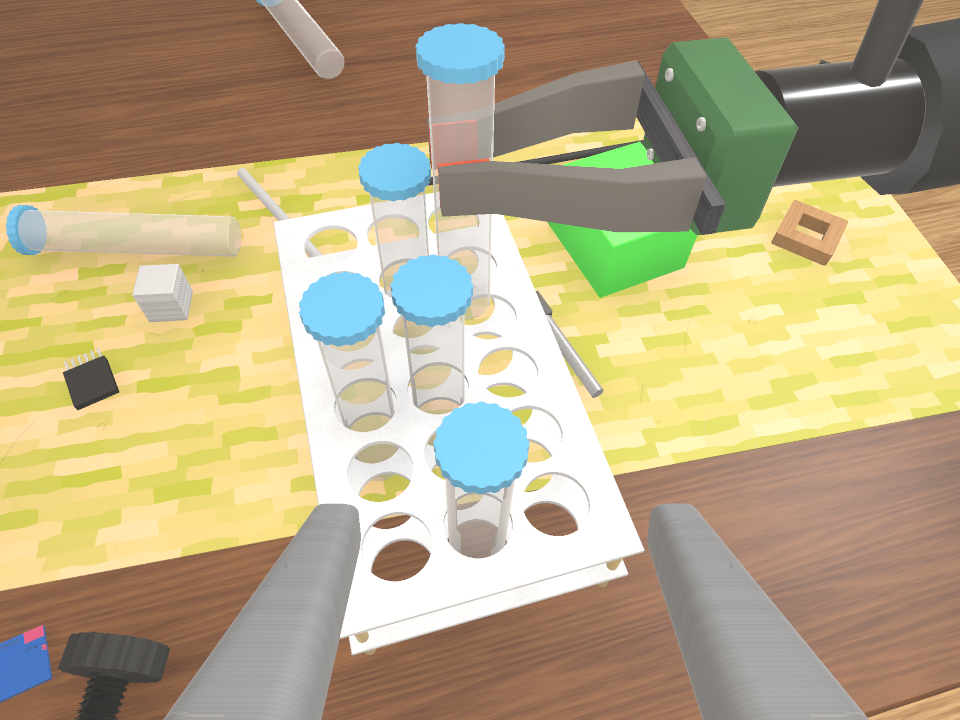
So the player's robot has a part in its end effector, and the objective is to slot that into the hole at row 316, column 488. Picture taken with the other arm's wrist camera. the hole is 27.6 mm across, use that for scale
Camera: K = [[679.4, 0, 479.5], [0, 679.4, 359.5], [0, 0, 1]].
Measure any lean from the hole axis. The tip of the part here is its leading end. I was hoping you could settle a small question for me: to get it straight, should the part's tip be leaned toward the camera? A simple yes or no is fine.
No
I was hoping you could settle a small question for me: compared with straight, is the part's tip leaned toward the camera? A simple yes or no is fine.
Yes
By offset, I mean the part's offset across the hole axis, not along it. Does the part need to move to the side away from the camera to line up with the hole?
No
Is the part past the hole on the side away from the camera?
Yes
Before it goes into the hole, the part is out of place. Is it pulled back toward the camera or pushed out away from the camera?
Pushed out
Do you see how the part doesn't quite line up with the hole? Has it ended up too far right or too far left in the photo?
It's ended up too far left.
